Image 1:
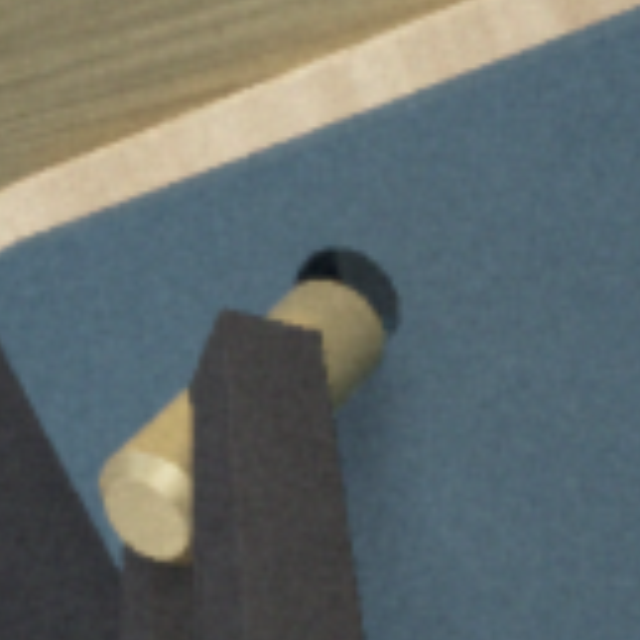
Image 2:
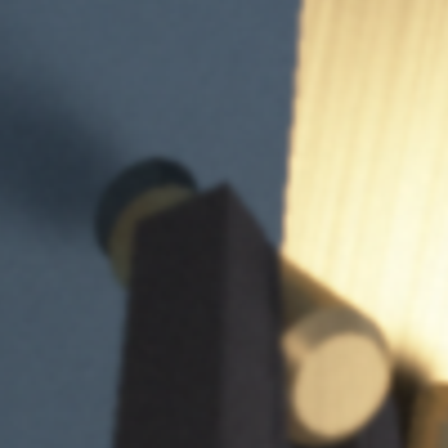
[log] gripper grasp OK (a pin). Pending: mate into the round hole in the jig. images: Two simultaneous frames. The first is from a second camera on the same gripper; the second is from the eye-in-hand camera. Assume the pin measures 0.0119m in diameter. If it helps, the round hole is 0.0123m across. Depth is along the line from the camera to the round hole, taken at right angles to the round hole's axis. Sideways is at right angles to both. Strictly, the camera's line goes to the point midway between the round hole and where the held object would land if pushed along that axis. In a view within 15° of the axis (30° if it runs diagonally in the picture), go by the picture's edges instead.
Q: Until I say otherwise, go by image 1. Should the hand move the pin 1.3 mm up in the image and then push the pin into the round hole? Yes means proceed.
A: No. Tilt the pin's tail end 3° toward the camera, pivoting on its tip. Then make that move, and slide it straight in.
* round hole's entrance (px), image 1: (347, 300)
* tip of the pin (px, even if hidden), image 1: (340, 323)
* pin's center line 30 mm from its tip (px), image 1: (184, 480)
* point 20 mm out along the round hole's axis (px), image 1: (254, 387)
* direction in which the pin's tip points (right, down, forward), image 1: [0.53, -0.36, 0.77]
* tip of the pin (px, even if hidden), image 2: (157, 238)
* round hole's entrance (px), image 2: (148, 214)
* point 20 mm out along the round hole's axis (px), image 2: (244, 290)
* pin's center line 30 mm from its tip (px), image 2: (302, 354)
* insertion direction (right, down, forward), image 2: [-0.49, -0.21, 0.85]
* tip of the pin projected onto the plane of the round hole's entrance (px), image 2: (139, 224)
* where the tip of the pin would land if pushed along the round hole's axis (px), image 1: (358, 307)
